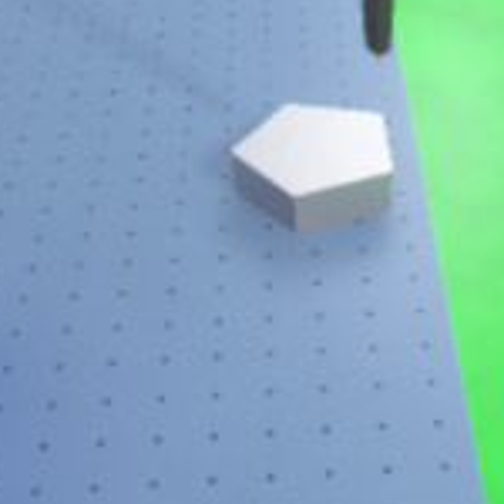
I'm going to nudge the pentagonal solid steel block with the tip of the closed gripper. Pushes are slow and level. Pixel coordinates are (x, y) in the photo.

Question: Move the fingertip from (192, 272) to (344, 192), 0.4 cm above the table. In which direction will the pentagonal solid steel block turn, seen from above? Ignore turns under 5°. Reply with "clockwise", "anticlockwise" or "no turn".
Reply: anticlockwise
